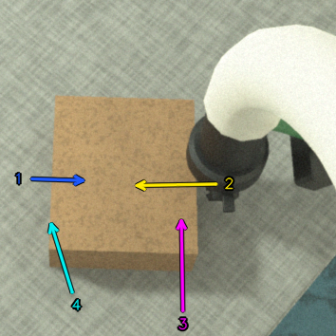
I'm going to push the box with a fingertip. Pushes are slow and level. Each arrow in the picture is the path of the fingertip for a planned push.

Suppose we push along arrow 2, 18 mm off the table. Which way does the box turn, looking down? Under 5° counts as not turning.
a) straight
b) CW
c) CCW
a
